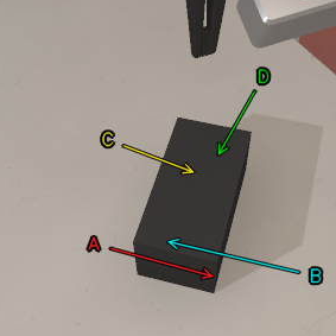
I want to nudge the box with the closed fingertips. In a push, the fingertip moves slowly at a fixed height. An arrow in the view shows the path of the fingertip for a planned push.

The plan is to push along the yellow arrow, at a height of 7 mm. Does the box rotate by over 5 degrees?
Yes
